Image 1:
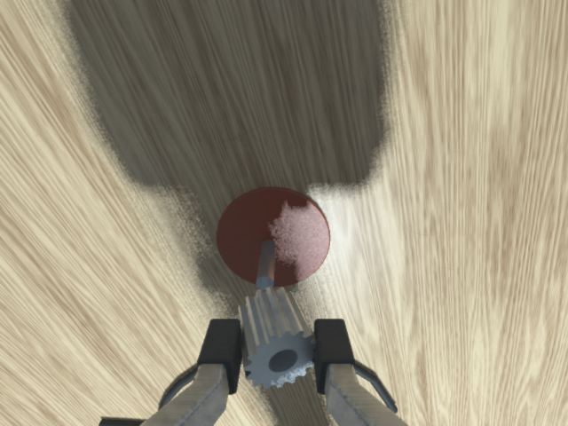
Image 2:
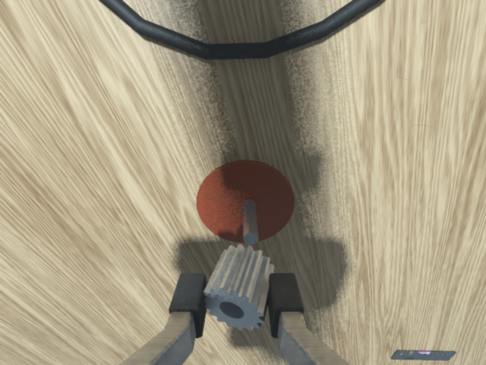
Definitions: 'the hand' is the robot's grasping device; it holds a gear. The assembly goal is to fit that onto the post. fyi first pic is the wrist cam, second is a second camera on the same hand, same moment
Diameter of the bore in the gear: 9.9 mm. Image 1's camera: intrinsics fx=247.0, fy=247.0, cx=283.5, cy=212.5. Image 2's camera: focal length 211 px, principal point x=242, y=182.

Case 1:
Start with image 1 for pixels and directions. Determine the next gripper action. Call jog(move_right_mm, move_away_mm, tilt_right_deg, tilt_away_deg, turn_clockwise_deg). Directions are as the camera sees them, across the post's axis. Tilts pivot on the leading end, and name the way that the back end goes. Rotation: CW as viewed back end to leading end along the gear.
jog(-2.3, -0.1, -17, 3, 0)
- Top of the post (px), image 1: x=264, y=283
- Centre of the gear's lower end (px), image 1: x=267, y=312
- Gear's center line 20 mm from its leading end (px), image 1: x=282, y=357
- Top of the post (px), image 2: x=250, y=238
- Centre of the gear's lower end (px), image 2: x=247, y=264
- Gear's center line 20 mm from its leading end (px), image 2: x=232, y=306
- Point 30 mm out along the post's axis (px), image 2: x=253, y=291
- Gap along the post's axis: 17.1 mm
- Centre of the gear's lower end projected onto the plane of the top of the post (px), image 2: x=246, y=238
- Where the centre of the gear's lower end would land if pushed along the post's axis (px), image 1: x=270, y=283
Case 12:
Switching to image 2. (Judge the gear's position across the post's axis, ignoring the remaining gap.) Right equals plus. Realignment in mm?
2.3 mm
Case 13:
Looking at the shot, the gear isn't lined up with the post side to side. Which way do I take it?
Right
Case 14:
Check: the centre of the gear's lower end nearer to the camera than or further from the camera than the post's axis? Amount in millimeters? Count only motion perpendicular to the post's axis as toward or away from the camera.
Nearer, 0.4 mm
